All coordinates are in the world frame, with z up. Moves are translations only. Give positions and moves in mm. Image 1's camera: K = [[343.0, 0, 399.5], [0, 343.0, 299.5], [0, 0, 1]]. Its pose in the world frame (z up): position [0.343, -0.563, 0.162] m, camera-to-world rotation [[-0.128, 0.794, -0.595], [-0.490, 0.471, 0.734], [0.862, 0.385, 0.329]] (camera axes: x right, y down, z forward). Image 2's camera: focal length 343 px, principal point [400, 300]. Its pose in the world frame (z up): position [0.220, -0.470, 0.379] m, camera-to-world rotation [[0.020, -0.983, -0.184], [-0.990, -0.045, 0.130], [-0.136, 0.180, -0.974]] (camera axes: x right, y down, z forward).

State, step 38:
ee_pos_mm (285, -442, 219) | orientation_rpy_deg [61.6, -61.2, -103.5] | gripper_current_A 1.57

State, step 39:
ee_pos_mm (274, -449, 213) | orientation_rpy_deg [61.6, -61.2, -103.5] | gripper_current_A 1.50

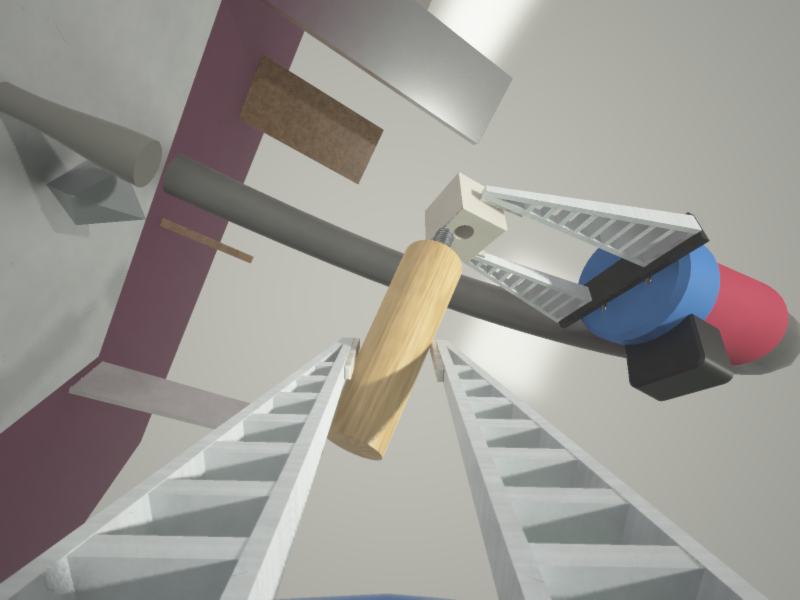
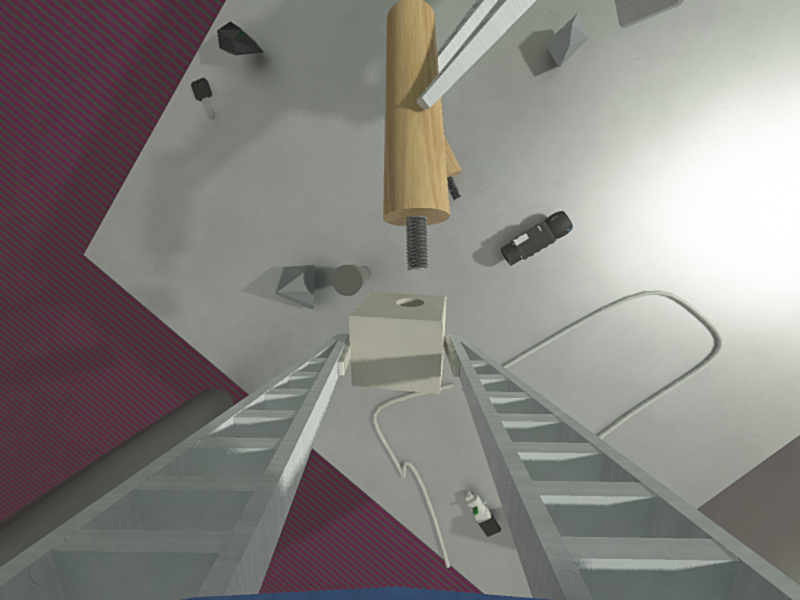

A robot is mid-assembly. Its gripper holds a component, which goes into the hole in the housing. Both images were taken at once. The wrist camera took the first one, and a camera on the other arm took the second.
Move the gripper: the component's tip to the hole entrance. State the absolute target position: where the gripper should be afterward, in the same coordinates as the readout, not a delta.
(262, -447, 226)
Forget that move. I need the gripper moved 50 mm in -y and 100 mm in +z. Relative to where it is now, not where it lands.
(0, -50, 100)
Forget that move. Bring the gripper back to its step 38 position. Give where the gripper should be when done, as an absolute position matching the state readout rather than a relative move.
(285, -442, 219)
